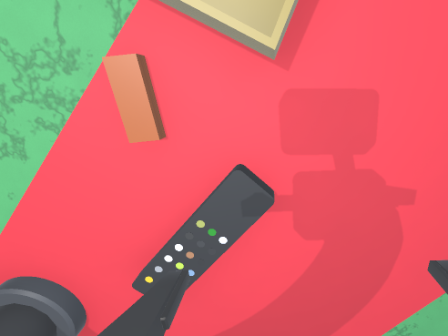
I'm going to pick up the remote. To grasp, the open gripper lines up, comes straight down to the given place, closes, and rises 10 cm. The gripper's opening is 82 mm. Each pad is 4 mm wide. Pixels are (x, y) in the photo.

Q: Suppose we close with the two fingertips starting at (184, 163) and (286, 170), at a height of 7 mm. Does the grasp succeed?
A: No
